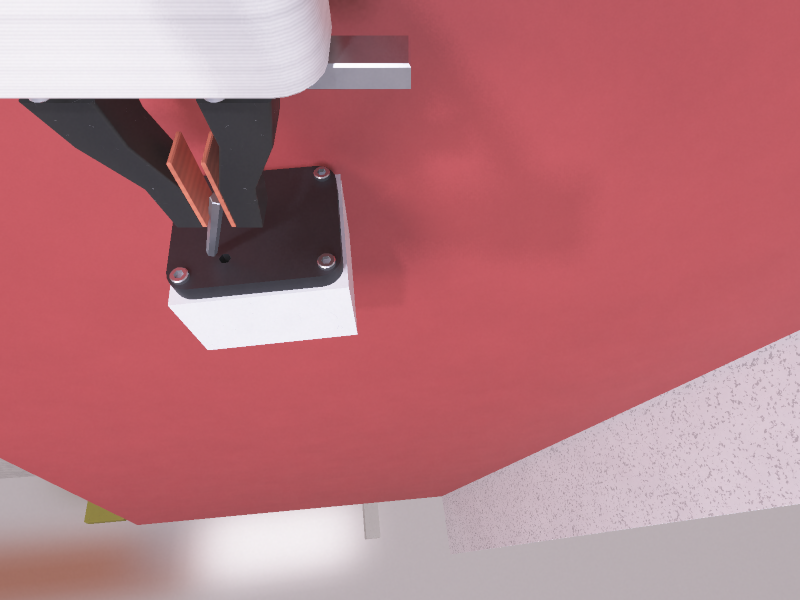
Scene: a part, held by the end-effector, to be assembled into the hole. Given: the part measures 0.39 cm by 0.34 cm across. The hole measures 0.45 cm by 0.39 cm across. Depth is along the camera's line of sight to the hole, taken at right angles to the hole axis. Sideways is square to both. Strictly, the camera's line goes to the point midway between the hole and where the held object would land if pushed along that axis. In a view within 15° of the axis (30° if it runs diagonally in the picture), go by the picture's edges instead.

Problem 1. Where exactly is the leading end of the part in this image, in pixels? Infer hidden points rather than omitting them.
(211, 251)

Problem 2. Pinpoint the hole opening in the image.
(225, 258)

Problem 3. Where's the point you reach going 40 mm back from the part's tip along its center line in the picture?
(215, 211)

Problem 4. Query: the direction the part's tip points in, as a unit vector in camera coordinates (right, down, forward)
[-0.38, 0.21, 0.90]

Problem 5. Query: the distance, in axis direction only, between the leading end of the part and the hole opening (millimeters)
3 mm

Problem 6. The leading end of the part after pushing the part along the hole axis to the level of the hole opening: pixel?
(214, 256)

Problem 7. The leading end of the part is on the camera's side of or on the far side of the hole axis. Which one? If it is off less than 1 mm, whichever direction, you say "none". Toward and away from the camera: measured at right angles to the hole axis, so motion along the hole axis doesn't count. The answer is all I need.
far side

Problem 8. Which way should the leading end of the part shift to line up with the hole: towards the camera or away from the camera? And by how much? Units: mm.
towards, 3 mm

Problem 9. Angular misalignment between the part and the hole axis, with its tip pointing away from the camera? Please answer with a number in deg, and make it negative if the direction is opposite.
25

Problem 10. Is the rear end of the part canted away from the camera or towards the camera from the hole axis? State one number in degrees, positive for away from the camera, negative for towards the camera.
-25

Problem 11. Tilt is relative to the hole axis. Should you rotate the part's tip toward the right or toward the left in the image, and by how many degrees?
Toward the right, 10°

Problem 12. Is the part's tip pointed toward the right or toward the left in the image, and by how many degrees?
Toward the left, 10°

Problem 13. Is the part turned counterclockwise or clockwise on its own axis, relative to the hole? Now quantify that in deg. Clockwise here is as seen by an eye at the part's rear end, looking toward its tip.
Can't tell exactly from this view: somewhere between 31° clockwise and 3° clockwise. I'd look again from closer, or from another side.

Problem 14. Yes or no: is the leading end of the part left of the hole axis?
yes

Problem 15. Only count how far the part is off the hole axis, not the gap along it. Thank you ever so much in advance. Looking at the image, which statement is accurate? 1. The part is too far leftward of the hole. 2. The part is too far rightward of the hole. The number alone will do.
1
